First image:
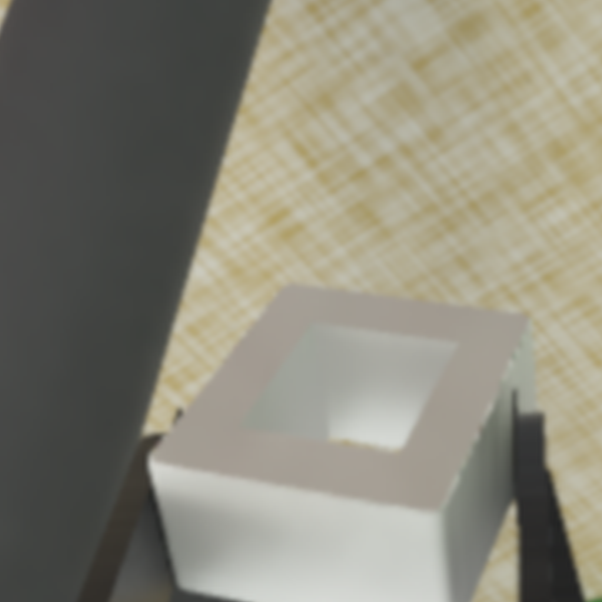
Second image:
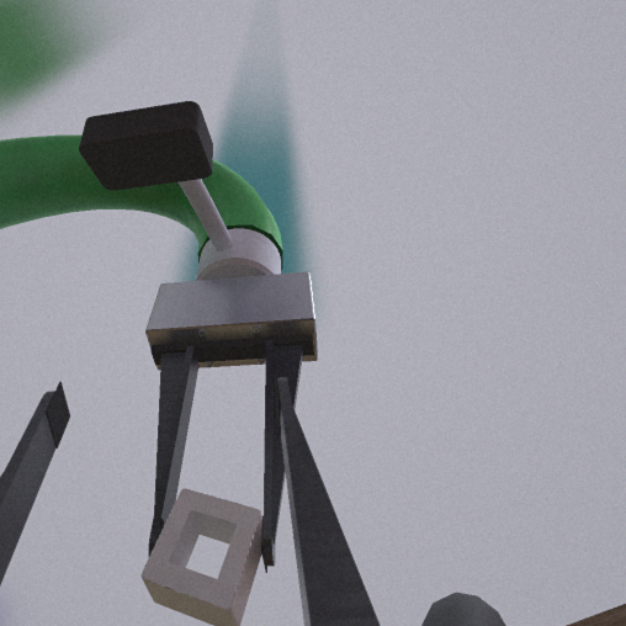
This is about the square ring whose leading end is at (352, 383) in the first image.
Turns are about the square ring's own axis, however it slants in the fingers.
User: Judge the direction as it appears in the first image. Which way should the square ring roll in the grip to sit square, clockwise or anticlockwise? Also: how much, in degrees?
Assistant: 17.2° anticlockwise
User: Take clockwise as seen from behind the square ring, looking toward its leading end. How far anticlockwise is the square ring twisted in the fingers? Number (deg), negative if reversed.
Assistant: 17.2
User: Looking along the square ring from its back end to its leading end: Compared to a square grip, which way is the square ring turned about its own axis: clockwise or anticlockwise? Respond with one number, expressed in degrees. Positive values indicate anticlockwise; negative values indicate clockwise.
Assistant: 17.2
